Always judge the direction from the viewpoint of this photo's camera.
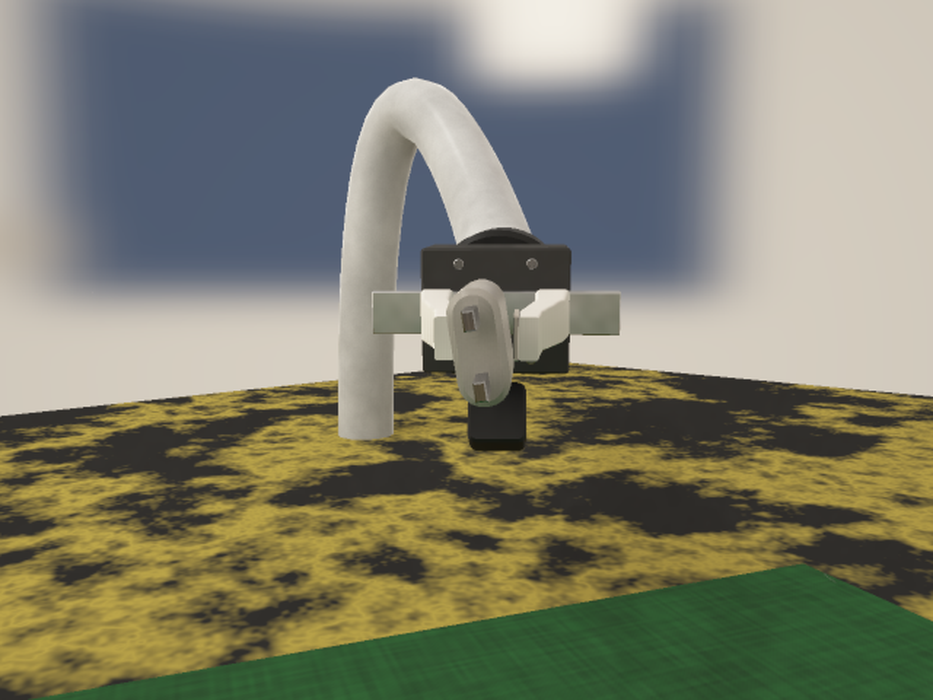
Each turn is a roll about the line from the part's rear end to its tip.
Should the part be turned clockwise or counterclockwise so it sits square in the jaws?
clockwise
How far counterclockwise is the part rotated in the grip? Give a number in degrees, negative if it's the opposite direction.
9
